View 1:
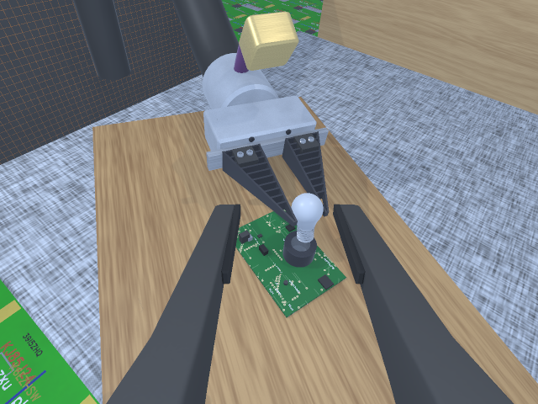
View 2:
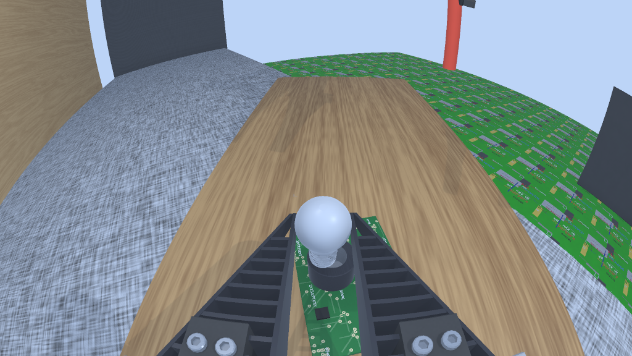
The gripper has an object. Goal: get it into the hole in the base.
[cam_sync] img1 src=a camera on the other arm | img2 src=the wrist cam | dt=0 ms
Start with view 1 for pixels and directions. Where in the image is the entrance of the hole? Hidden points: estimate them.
[300, 243]
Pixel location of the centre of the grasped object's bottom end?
[305, 237]
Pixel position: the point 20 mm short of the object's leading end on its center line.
[306, 218]
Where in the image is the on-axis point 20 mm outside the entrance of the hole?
[304, 227]
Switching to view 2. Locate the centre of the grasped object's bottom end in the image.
[322, 256]
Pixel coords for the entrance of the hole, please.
[332, 255]
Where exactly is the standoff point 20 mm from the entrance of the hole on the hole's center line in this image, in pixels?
[332, 229]
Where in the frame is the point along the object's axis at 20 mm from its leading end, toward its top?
[323, 236]
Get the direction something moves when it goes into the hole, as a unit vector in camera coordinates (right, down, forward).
[0.02, 0.81, 0.58]
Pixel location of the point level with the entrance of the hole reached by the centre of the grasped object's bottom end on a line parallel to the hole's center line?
[322, 259]
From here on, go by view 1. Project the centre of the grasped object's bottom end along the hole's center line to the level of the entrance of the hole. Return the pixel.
[304, 239]
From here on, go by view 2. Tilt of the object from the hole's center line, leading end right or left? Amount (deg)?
left, 0.7 degrees
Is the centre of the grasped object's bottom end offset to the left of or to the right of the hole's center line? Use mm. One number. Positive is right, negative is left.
-4.7
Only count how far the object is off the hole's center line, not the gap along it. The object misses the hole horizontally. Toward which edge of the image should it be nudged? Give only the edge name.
right
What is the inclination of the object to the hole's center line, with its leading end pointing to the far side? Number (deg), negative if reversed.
10.1
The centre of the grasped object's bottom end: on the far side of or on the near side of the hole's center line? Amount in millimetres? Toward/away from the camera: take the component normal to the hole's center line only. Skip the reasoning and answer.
near side, 2.6 mm
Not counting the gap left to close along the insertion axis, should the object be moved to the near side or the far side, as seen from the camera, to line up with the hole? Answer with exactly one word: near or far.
far
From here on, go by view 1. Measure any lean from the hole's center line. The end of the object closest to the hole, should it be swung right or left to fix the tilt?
It should be swung left.
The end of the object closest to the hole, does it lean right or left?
It leans right.
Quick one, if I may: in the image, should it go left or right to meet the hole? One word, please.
left
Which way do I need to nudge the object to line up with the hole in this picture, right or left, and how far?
Left, 2.3 mm
